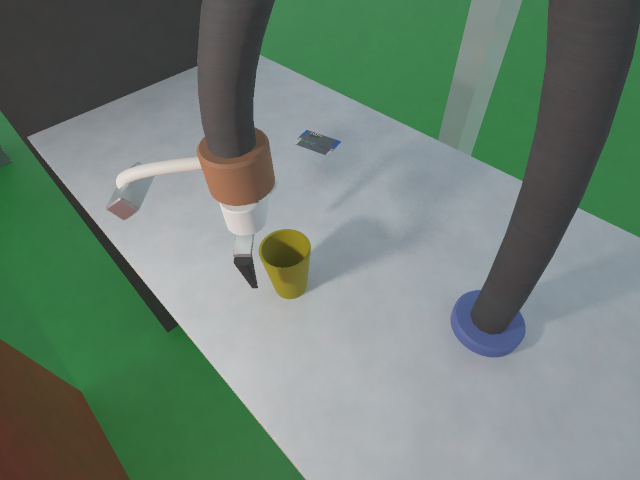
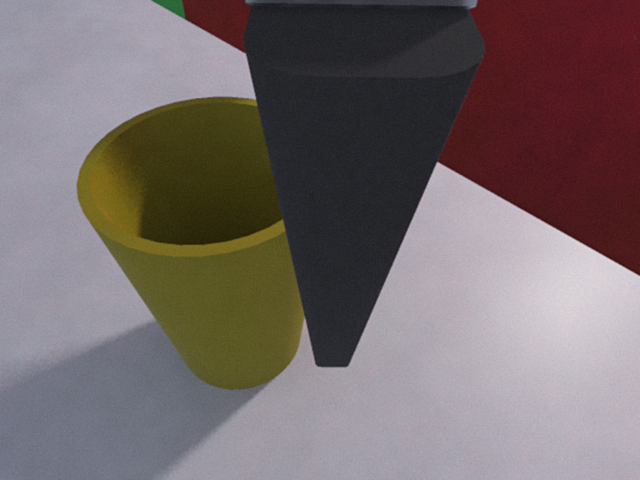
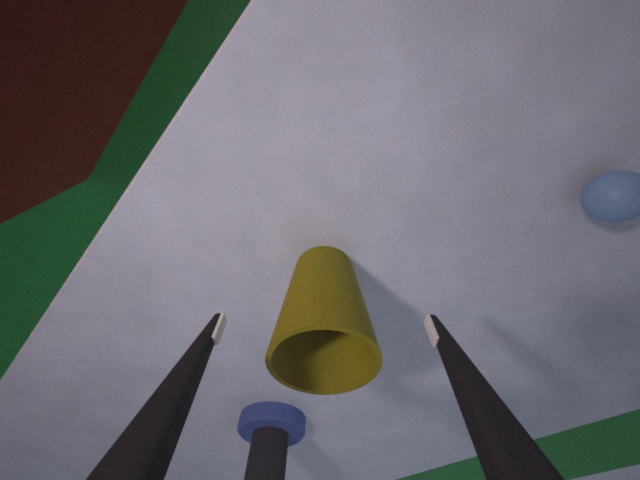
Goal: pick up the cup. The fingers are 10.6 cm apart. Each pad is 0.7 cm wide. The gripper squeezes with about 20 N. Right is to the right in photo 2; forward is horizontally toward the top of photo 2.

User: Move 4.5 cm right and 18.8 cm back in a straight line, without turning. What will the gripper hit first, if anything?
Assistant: Nothing
